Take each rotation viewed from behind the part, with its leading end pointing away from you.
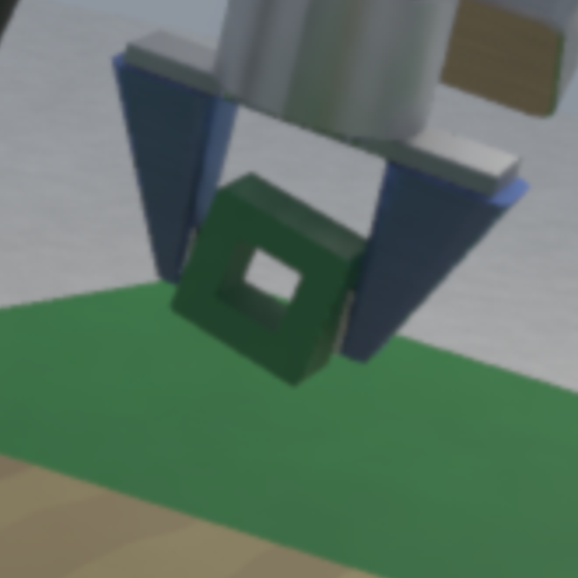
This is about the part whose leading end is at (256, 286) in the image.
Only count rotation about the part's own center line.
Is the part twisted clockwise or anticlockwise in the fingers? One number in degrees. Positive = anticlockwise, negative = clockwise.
9
